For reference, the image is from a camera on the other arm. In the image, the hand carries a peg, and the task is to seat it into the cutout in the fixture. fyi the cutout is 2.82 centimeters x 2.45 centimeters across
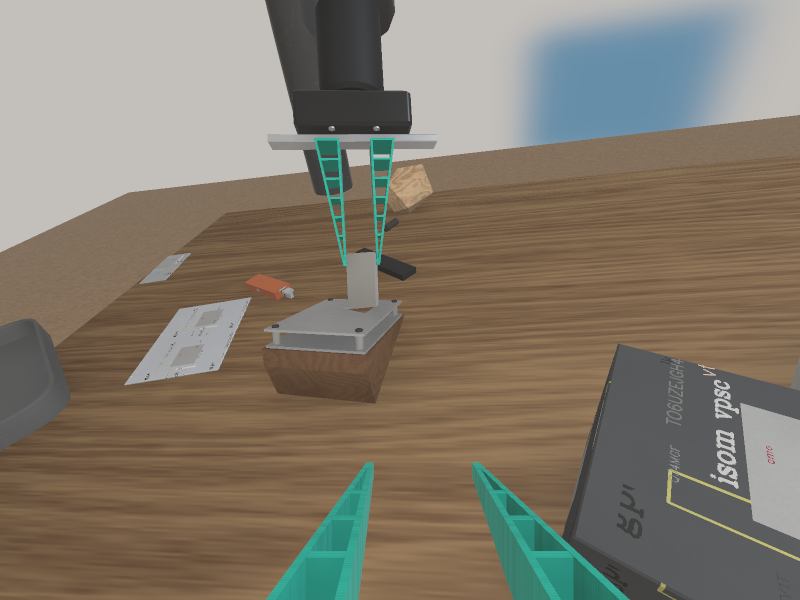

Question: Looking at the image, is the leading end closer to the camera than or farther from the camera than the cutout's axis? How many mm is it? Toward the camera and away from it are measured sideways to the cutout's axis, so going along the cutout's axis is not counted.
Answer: Can't tell exactly from this view: somewhere between 11.0 mm closer and 4.0 mm farther. A closer look or another angle would help.
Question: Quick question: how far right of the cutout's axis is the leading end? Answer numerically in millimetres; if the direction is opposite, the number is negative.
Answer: 5.3
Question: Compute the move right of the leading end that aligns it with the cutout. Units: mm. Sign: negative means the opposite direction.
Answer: -5.3
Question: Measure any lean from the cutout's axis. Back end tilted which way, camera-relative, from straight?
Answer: Away from the camera.
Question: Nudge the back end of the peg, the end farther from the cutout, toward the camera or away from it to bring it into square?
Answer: Toward the camera
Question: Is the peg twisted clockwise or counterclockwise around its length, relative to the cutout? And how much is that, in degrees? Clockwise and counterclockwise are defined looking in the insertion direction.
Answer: counterclockwise, 14°
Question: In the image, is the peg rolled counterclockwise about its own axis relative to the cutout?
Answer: yes
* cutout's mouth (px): (361, 308)
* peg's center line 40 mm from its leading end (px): (365, 256)
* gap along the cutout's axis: 2.9 mm
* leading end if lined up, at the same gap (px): (361, 304)
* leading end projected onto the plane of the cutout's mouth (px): (367, 309)
